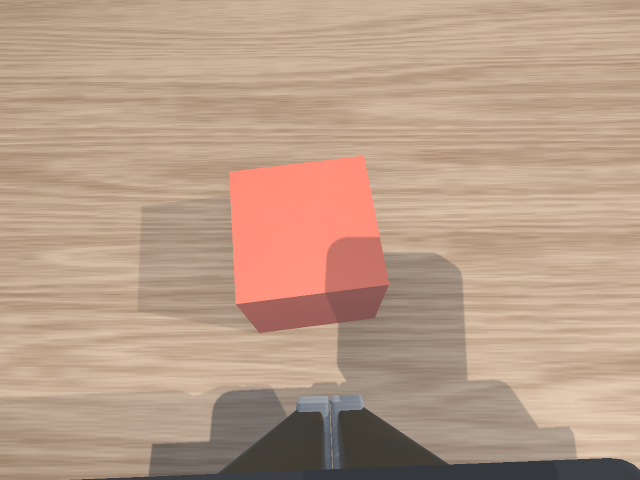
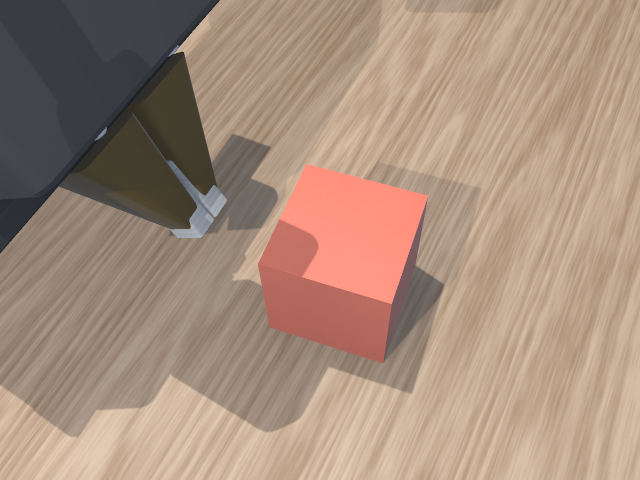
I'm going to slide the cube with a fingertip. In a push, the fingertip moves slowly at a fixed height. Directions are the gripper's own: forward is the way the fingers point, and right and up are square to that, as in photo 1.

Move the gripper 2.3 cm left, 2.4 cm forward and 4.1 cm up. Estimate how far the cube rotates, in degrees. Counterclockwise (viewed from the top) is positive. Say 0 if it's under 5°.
-40

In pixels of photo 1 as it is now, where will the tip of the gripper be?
[247, 252]
